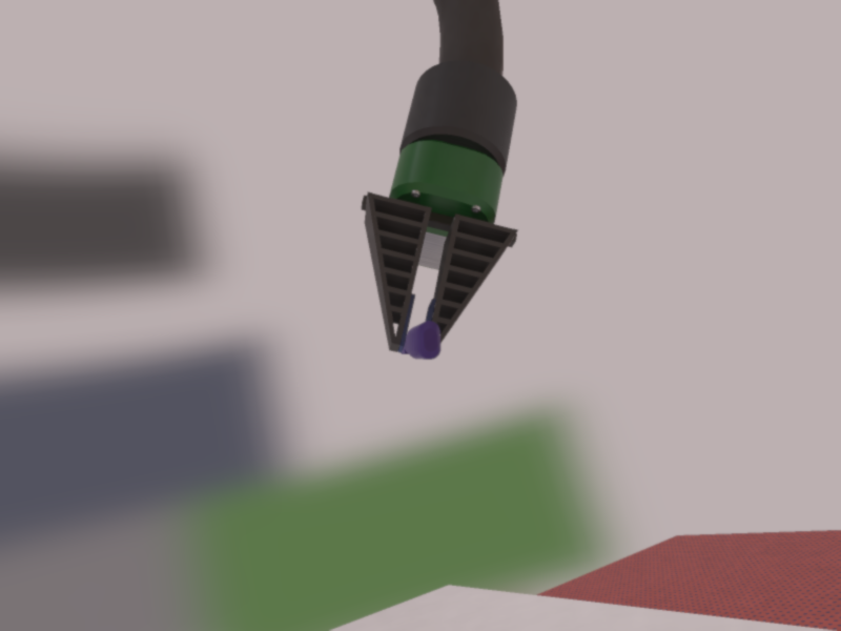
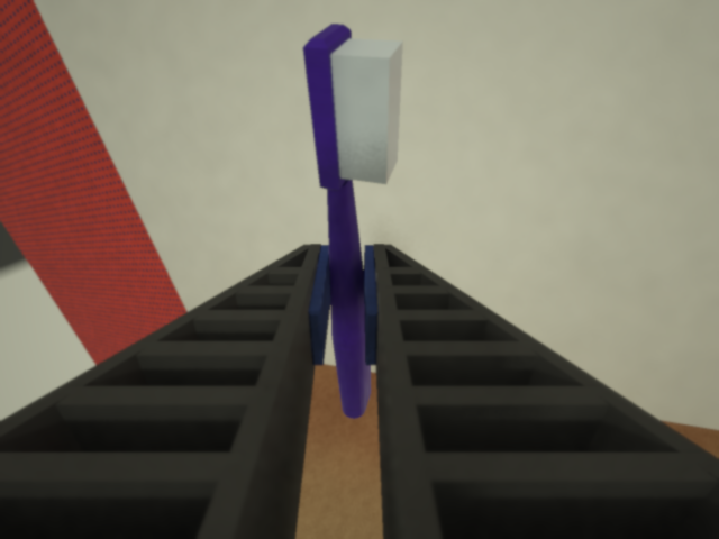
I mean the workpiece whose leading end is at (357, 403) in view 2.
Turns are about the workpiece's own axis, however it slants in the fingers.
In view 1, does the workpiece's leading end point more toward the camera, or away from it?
toward
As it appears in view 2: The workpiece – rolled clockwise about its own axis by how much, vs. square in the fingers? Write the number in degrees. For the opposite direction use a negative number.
+17
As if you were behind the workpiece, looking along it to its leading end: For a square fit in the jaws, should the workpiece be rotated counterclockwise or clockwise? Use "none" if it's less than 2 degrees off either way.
counterclockwise
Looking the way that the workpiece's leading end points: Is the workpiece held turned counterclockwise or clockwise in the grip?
clockwise
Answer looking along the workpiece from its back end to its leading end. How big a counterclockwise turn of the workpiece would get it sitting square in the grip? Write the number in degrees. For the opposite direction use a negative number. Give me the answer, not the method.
+17
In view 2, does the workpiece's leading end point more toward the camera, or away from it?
away
